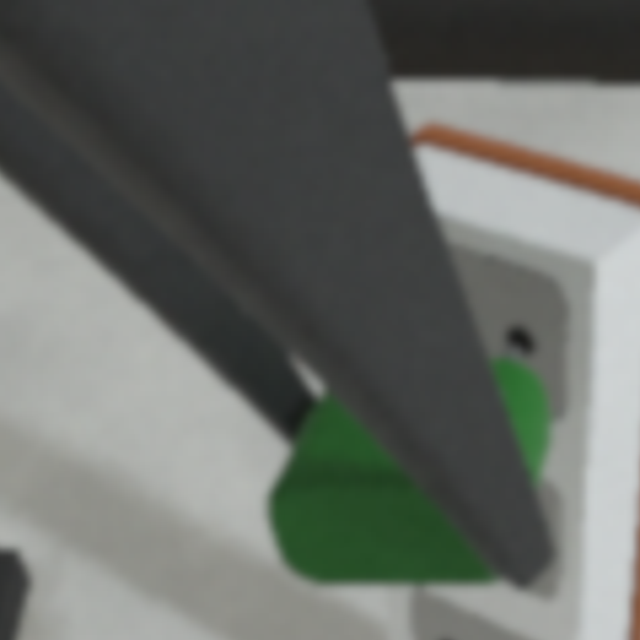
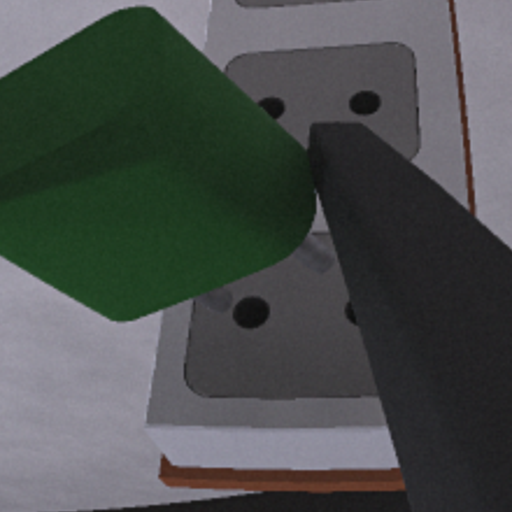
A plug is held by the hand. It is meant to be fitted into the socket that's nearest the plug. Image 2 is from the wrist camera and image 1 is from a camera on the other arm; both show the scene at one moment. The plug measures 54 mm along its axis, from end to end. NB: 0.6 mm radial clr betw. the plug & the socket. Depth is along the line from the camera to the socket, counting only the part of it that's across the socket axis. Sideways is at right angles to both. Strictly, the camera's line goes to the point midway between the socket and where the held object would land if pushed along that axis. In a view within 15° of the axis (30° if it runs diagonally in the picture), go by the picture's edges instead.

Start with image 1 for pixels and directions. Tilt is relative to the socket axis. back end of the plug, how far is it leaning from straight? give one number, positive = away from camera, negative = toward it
-19.0°
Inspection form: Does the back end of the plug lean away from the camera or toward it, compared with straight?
The back end leans 19.0° toward the camera.
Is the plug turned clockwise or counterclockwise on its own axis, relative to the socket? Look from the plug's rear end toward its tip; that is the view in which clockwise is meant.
counterclockwise
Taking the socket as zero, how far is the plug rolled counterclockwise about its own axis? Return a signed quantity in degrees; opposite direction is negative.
9.6
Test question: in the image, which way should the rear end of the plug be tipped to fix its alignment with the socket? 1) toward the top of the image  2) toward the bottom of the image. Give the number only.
1
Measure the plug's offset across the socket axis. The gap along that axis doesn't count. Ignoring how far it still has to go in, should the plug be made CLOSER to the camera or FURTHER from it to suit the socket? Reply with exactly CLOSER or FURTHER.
FURTHER
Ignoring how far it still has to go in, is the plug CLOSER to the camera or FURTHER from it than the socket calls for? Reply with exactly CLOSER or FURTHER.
CLOSER
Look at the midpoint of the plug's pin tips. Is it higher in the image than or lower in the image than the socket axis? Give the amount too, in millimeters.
lower, 2.7 mm
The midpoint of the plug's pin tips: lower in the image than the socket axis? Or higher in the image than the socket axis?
lower
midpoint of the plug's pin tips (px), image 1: [460, 357]
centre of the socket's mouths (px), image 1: [477, 325]
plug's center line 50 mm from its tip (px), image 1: [394, 520]
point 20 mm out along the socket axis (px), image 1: [413, 375]
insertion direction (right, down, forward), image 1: [0.54, -0.54, 0.64]
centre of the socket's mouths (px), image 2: [307, 311]
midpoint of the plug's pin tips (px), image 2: [272, 283]
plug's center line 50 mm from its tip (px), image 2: [54, 126]
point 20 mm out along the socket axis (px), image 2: [290, 252]
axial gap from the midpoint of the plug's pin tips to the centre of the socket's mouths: 11.2 mm
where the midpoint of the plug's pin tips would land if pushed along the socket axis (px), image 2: [283, 314]
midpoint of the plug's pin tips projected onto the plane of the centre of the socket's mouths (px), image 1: [495, 330]
